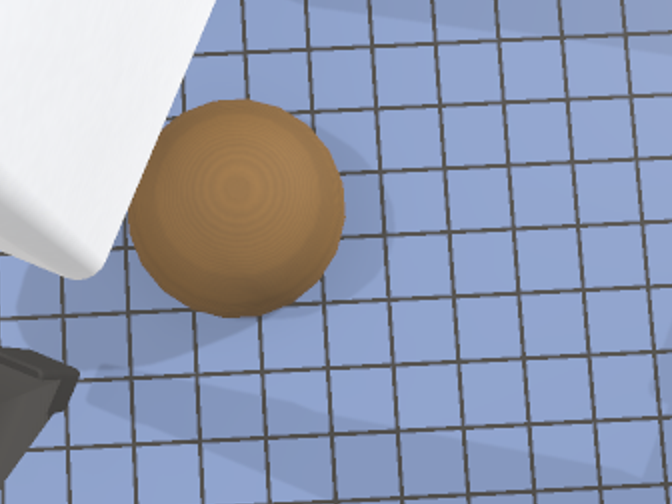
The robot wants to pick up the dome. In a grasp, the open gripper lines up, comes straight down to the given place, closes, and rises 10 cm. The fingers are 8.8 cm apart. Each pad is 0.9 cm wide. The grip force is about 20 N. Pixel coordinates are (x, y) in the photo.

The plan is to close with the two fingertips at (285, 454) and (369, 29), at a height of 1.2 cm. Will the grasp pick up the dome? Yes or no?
No
